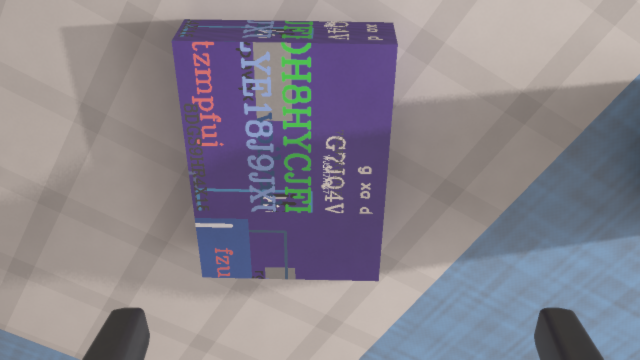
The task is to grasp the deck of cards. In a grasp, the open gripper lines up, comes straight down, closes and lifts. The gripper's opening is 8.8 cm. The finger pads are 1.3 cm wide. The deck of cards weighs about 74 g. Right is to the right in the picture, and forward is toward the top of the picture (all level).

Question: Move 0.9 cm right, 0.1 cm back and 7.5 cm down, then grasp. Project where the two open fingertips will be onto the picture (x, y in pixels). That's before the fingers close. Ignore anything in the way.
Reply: (231, 157) and (501, 155)

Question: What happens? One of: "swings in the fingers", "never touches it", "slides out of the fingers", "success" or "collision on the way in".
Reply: collision on the way in

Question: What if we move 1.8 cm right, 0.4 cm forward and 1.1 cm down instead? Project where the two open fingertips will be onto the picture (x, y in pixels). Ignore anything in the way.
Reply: (233, 277) and (606, 276)

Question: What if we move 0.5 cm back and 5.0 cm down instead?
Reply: (192, 210) and (488, 209)

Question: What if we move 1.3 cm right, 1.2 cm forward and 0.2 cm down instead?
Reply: (201, 278) and (607, 278)
